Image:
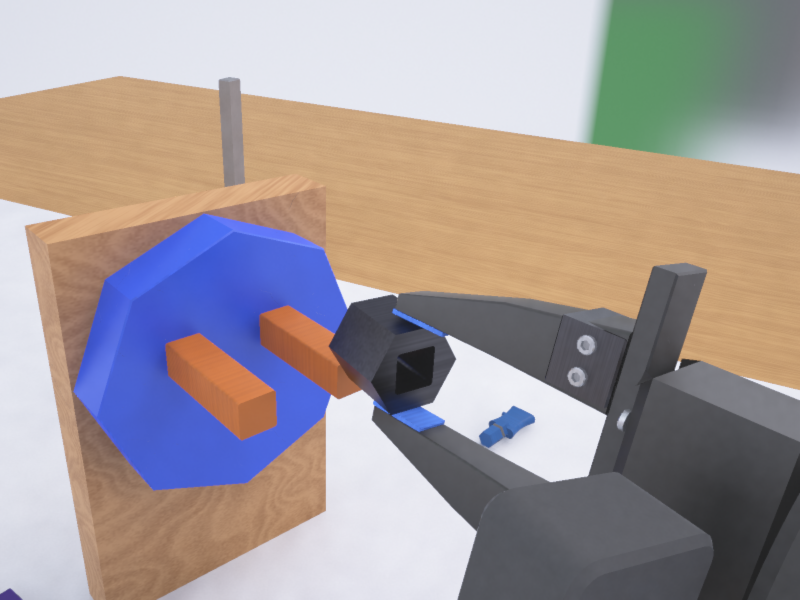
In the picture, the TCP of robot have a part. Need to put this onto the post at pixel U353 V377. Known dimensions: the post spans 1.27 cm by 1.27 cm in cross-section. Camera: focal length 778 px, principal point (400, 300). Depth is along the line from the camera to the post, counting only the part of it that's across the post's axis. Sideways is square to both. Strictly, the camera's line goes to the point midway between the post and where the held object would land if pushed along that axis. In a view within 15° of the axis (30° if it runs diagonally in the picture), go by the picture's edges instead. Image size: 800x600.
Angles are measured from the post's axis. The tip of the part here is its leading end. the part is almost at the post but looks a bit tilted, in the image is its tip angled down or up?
its tip is angled up.

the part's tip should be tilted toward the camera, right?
yes

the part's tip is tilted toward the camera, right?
no

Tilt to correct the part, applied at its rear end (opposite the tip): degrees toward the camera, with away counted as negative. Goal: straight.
-7.1°

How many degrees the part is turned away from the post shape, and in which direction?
1.8° clockwise

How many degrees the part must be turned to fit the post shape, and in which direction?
1.8° counterclockwise

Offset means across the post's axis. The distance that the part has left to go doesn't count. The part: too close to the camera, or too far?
Too close

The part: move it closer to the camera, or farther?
Farther

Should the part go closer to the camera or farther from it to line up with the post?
Farther

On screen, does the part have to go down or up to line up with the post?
Down

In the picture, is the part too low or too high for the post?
It's too high in the picture.
